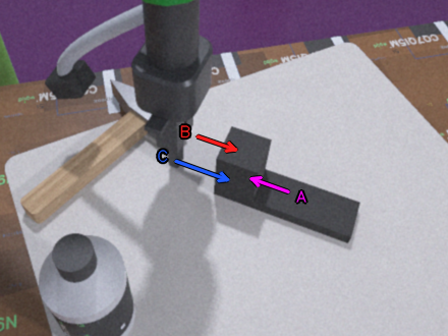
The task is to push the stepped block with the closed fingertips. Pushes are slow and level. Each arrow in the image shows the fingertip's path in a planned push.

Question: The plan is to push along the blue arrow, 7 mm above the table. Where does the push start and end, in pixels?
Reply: From [176, 161] to [227, 179]

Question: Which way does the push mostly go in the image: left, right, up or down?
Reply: right

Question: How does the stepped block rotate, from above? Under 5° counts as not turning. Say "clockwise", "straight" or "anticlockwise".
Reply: straight
